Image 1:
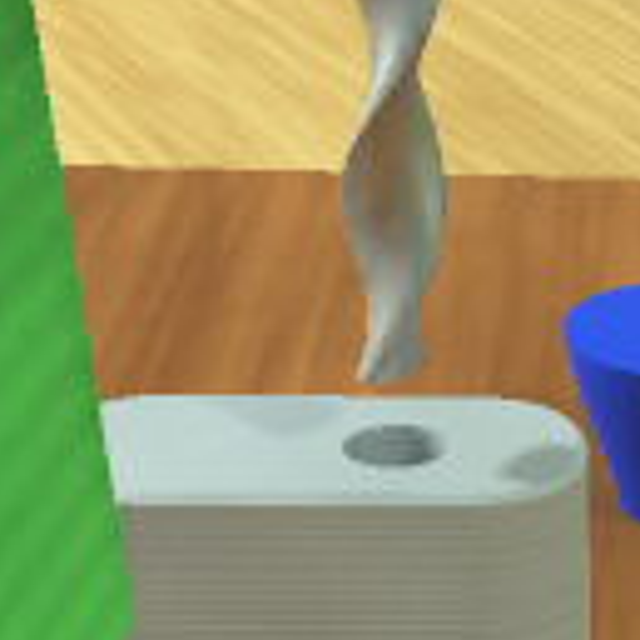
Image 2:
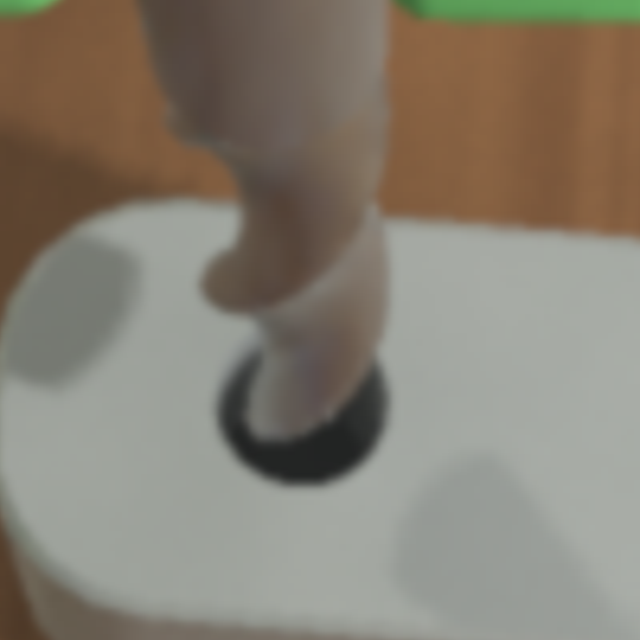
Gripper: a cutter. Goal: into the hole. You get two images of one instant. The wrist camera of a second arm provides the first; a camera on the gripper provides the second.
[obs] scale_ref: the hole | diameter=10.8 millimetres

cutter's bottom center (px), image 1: (391, 367)
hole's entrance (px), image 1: (395, 446)
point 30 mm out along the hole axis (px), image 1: (379, 156)
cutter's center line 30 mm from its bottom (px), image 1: (394, 70)
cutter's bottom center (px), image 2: (306, 366)
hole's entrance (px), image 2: (301, 400)
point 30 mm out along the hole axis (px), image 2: (318, 262)
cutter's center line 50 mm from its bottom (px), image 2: (269, 58)
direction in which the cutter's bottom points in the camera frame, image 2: [0.06, 0.39, 0.92]
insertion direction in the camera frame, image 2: [0.00, 0.37, 0.93]
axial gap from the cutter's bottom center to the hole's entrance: 8.4 mm
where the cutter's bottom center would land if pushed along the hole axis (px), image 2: (301, 400)
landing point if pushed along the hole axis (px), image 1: (395, 445)

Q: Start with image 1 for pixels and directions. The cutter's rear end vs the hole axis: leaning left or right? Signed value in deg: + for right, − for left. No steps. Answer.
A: 3.5

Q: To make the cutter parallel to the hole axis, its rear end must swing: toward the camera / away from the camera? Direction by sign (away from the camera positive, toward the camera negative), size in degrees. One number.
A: 1.0

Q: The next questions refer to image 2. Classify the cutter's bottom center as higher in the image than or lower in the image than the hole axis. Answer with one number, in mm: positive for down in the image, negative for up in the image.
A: 0.0
